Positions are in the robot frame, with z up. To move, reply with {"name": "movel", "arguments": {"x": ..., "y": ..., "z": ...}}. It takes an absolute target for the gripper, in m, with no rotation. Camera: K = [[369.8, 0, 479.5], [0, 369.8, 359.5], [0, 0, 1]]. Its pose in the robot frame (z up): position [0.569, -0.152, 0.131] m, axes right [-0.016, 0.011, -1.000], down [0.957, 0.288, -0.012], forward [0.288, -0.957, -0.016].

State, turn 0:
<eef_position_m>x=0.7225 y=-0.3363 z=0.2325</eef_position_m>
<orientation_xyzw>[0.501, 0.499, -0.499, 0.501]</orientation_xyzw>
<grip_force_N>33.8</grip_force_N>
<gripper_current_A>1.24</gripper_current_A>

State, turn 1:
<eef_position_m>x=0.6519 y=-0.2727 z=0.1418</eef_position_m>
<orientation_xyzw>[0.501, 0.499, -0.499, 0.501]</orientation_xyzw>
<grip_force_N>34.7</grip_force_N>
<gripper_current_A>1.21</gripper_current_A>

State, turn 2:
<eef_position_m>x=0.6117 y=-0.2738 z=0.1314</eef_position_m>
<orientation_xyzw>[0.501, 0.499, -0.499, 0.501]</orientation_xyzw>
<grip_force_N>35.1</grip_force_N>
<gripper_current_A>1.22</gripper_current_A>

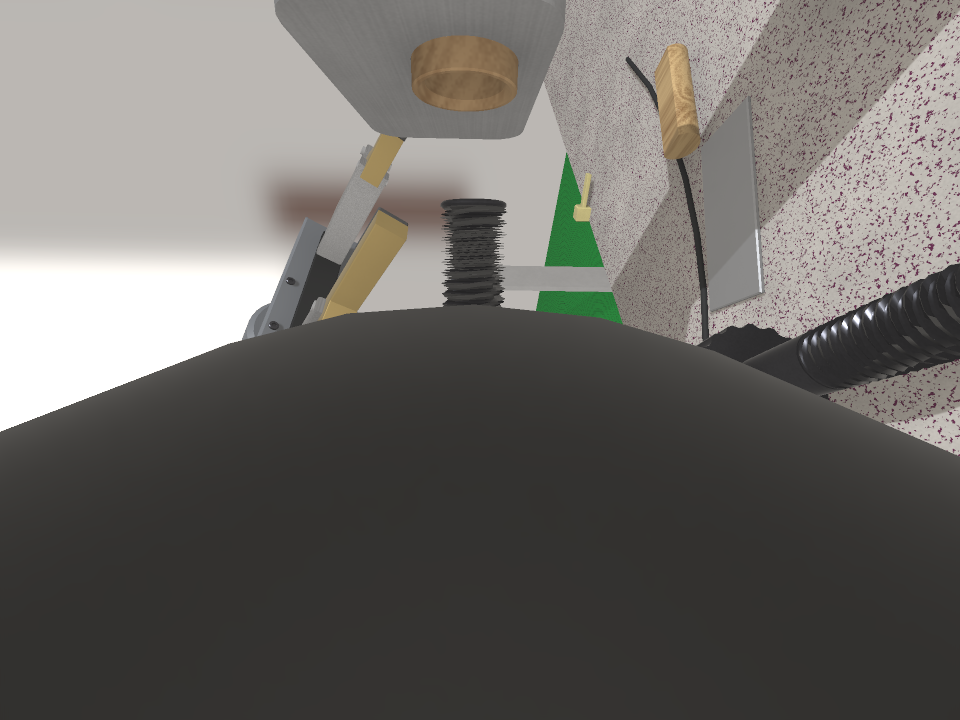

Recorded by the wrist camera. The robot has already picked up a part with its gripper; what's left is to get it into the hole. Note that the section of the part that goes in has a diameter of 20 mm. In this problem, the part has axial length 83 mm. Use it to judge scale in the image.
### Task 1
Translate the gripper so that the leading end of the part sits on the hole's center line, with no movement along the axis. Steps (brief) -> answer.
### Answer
Now at x=0.6117 y=-0.2738 z=0.1314
Move by x=0.0000 y=0.0027 z=0.0026
x: 0.6117 + 0.0000 = 0.6117
y: -0.2738 + 0.0027 = -0.2711
z: 0.1314 + 0.0026 = 0.1340
Answer: {"name": "movel", "arguments": {"x": 0.6117, "y": -0.2711, "z": 0.1340}}
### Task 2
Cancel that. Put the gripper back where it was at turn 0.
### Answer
{"name": "movel", "arguments": {"x": 0.7225, "y": -0.3363, "z": 0.2325}}
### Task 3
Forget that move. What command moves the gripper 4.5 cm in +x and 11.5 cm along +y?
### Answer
{"name": "movel", "arguments": {"x": 0.6567, "y": -0.1588, "z": 0.1314}}
